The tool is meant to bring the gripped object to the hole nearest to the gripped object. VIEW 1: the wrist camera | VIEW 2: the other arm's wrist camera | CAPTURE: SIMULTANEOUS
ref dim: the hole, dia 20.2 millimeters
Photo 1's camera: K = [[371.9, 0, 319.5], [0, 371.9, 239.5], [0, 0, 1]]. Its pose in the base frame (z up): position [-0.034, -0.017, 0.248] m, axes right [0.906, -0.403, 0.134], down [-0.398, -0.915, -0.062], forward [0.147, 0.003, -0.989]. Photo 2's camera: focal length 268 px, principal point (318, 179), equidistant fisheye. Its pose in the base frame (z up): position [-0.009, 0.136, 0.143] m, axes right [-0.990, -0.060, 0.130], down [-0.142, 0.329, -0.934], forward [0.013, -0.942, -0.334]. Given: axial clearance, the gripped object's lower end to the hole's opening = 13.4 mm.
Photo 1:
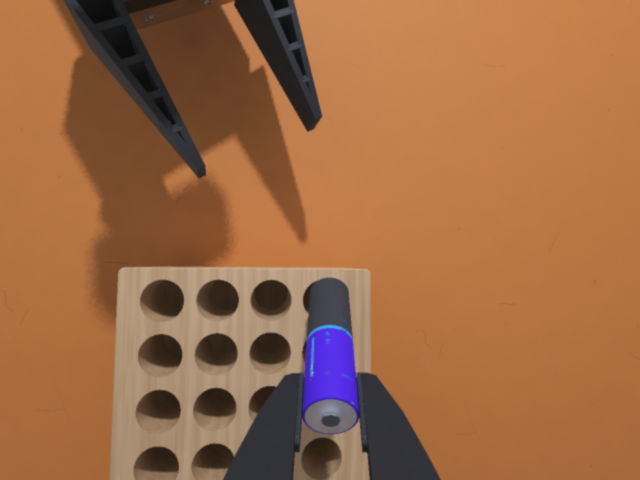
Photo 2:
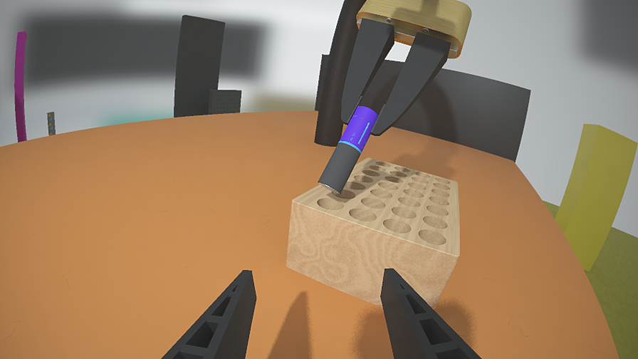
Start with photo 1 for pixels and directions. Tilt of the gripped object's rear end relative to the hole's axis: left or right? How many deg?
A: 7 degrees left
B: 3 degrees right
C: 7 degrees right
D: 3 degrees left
A

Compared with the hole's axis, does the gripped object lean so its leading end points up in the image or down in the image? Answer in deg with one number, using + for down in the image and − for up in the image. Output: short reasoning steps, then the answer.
Leading end at (329, 293)
50 mm back along its center line: (330, 379)
If it were straight, that would be at (352, 304)
The difference has a component of 78.8 px down in the image
At about 2.95 px/mm, that's 78.8 / 2.95 = 26.7 mm
Its rear end leans asin(26.7 / 50) = 32° that way, so its leading end points up in the image
Final answer: -32

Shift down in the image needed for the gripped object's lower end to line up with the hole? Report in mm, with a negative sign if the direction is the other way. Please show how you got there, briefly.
Leading end at (329, 293), hole at (322, 299)
Gap along the axis ≈ 13.4 mm
Pushed straight in, it lands at (325, 290)
Its miss has a component of 8.9 px up in the image
Scale that way ≈ 1.99 px/mm
Offset = 8.9 / 1.99 = 4.5 mm
Final answer: 4.5
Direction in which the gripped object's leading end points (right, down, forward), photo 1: [0.02, -0.48, 0.88]
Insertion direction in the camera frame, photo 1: [-0.13, 0.06, 0.99]
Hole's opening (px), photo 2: (330, 203)
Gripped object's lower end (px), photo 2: (328, 188)
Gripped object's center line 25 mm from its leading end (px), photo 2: (344, 157)
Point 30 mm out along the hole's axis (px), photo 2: (336, 165)
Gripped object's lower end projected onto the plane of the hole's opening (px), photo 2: (326, 205)
